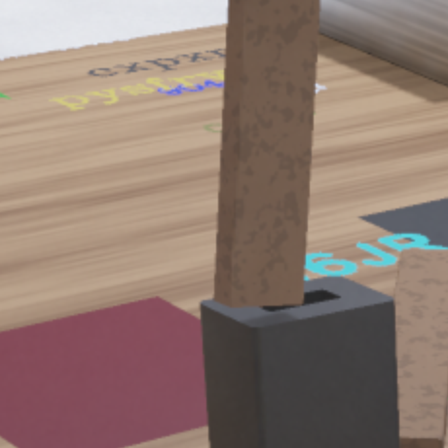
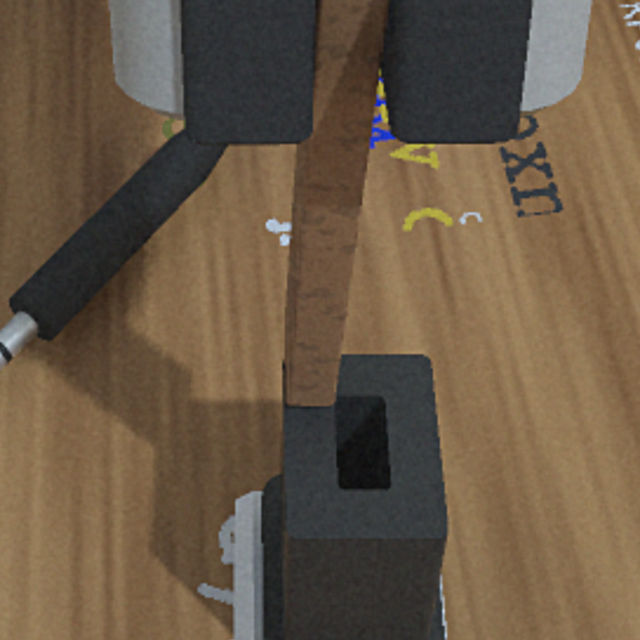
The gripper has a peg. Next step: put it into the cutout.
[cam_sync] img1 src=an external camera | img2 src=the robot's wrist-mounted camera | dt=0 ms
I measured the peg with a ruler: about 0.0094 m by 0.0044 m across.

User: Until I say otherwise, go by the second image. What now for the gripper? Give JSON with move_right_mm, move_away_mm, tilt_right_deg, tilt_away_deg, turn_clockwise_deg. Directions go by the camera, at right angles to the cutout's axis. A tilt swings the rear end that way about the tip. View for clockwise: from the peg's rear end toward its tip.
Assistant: {"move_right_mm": 5.2, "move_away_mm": -7.0, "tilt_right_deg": -2, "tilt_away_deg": 8, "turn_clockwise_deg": 0}
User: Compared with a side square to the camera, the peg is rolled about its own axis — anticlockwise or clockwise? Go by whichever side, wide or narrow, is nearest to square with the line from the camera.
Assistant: anticlockwise
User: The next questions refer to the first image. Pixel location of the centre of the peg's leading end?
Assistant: [258, 302]
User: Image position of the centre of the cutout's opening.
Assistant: [297, 300]
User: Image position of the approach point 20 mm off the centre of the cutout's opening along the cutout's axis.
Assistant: [288, 127]
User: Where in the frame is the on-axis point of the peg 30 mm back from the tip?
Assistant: [272, 28]
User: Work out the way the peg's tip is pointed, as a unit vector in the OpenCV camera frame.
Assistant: [-0.08, 0.96, 0.28]
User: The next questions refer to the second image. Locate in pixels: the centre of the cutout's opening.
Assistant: [362, 441]
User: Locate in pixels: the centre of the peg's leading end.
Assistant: [309, 358]
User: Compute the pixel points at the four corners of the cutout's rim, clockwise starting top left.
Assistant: [333, 395], [384, 395], [391, 490], [338, 490]
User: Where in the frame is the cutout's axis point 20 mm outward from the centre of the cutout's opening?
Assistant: [374, 302]
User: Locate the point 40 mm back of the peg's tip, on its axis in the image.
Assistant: [337, 82]
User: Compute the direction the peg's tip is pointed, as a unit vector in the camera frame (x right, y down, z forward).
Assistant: [0.00, 0.58, 0.81]
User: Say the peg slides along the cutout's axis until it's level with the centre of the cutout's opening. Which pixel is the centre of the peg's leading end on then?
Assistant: [308, 371]
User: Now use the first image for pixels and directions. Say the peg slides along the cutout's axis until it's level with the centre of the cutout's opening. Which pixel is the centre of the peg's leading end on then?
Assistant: [259, 320]
